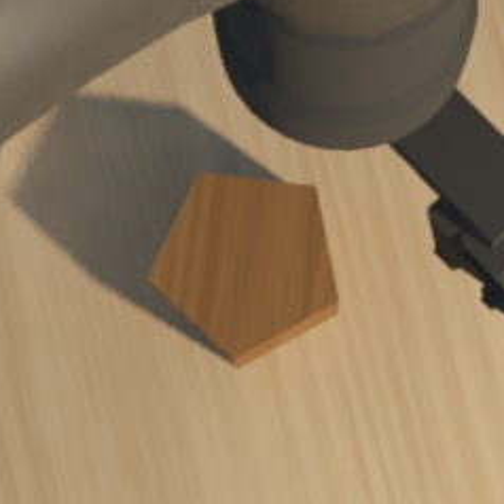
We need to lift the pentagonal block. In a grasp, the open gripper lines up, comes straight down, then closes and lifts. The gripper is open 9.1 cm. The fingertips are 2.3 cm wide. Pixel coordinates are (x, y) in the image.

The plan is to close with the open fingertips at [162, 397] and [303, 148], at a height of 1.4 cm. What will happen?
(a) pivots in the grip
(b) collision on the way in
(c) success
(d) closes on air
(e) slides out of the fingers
c
